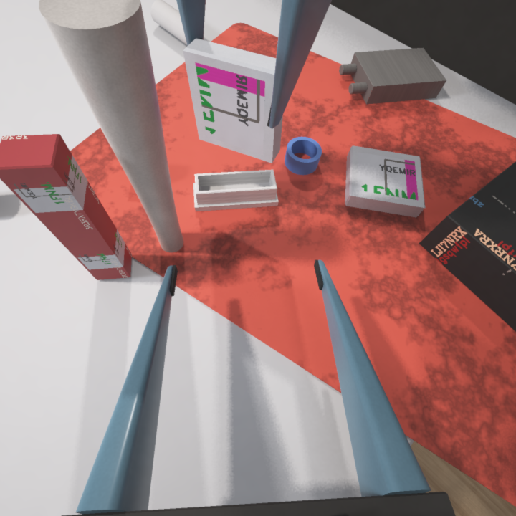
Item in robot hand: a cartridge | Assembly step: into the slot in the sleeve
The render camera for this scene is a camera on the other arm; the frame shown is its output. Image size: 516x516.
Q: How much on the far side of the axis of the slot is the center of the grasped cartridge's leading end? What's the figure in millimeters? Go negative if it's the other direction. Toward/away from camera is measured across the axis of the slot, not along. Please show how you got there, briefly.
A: Leading end at [239, 146], slot at [235, 181]
Gap along the axis ≈ 25.3 mm
Pushed straight in, it lands at [238, 175]
Its miss has a component of 5.4 px away from the camera
Scale that way ≈ 1.19 px/mm
Offset = 5.4 / 1.19 = 4.5 mm
So: +4.5
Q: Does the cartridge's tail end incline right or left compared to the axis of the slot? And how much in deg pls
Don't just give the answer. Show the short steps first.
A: Leading end at [239, 146]
50 mm back along its center line: [234, 57]
If it were straight, that would be at [240, 61]
The difference has a component of 6.7 px left
At about 2.21 px/mm, that's 6.7 / 2.21 = 3.0 mm
Its tail end leans asin(3.0 / 50) = 3° that way, so its leading end points right
So: left, 3°
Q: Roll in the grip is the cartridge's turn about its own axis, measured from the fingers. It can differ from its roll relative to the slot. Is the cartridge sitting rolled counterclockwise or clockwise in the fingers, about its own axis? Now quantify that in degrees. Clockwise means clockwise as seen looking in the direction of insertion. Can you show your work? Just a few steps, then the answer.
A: Across its leading end, its midline runs from [205, 135] to [274, 157]
Square in the fingers, that would run from [212, 129] to [267, 164]
So it's rolled about 18° counterclockwise
So: counterclockwise, 18°
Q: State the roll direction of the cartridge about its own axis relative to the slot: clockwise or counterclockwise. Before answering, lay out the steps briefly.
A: Across its leading end, its midline runs from [205, 135] to [274, 157]
Matched to the slot, that would run from [200, 149] to [276, 143]
So it's rolled about 33° clockwise
So: clockwise
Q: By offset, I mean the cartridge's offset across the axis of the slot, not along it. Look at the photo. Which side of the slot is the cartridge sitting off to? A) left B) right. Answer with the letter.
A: B
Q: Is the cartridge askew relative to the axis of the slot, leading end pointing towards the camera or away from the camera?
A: towards
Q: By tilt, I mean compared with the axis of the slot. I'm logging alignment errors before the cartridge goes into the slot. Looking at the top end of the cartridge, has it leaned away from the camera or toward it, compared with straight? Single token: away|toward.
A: away
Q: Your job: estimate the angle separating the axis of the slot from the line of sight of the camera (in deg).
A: 41°
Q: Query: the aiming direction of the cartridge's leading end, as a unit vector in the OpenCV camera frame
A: [0.00, 0.51, 0.86]
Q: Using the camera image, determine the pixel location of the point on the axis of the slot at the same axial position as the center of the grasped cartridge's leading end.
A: [236, 152]
